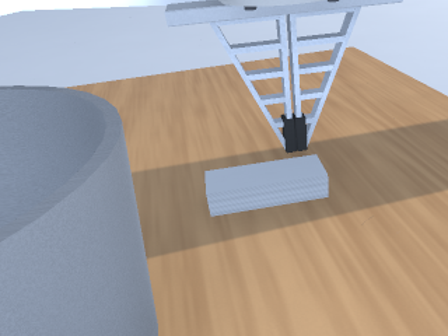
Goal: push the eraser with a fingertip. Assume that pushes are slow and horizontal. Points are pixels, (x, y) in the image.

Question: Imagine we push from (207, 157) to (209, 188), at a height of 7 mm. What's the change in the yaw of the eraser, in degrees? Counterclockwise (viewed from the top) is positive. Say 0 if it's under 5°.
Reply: 19
